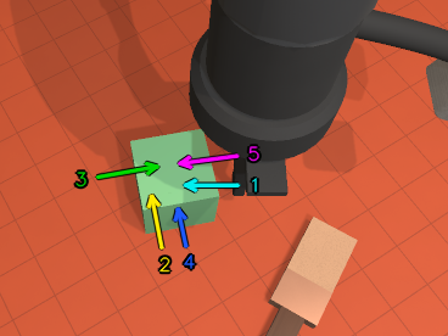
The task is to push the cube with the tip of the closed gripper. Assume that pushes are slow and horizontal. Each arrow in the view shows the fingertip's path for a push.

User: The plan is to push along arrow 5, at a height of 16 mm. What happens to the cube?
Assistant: It slides, and turns counterclockwise by about 15° (seen from above).
